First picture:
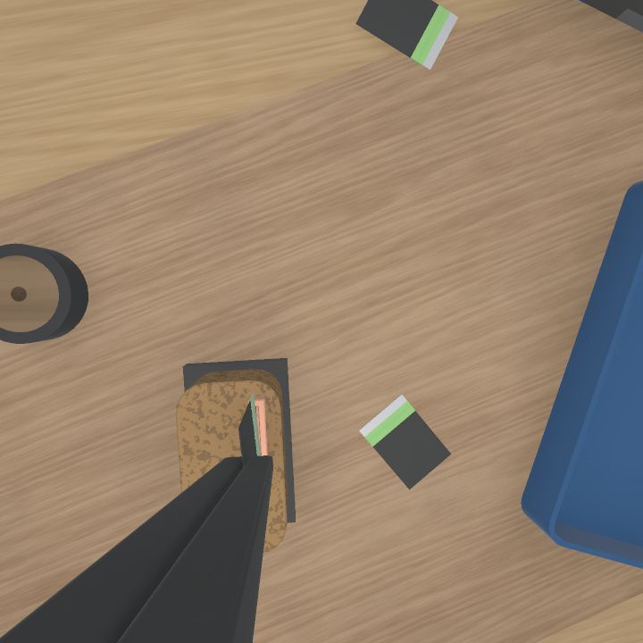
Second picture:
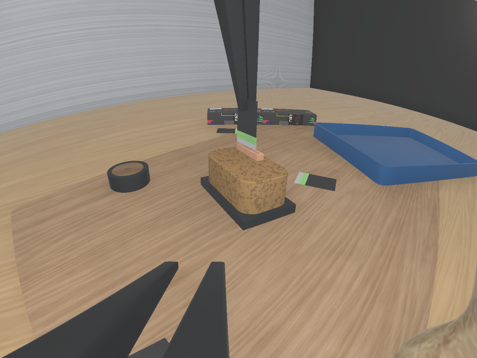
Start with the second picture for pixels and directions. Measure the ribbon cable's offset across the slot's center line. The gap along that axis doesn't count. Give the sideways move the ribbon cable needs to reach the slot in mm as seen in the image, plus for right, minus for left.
+2.9 mm
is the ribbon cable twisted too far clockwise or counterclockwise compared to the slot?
counterclockwise
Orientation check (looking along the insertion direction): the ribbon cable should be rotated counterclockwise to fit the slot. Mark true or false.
False
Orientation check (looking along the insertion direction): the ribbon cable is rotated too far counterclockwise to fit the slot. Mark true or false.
True
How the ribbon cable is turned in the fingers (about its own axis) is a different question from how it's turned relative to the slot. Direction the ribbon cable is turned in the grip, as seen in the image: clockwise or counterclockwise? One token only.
counterclockwise
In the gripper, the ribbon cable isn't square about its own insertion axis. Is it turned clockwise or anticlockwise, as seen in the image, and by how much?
anticlockwise, 3°
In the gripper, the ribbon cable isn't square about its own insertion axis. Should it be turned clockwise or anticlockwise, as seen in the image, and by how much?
clockwise, 3°
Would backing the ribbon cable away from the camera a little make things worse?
Yes
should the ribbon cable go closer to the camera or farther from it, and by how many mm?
closer to the camera, 4.4 mm
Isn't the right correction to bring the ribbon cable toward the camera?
Yes
